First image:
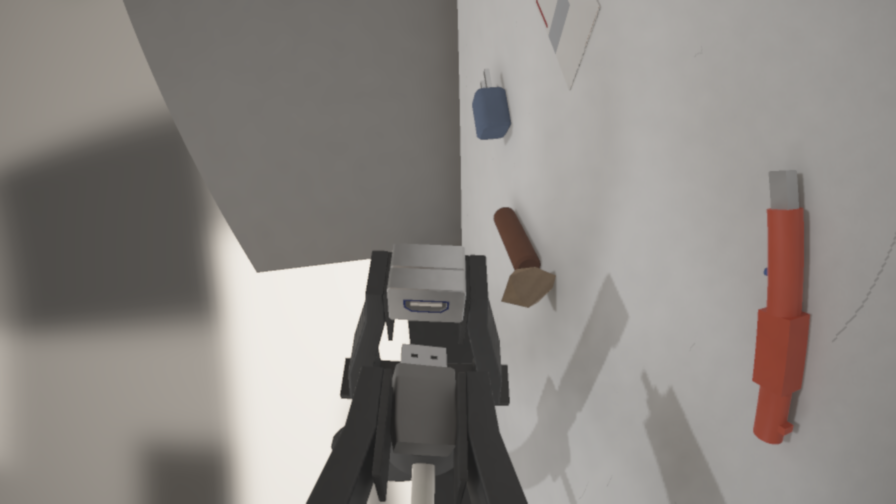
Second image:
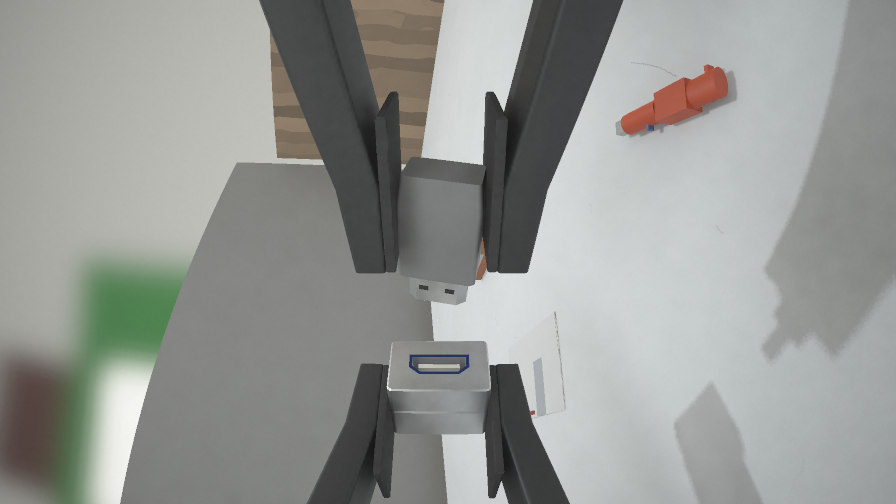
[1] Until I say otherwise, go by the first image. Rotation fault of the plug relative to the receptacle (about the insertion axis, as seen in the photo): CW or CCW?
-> CW
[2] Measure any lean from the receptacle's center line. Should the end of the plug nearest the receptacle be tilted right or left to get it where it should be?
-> right
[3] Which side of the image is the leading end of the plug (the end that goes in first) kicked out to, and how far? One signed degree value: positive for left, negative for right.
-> 2.8°
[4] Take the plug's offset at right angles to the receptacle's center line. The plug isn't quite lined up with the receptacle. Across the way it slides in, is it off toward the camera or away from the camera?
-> toward
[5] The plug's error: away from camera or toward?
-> Toward the camera.
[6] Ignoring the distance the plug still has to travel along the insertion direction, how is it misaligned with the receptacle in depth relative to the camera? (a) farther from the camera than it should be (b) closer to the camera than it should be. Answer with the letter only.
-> b
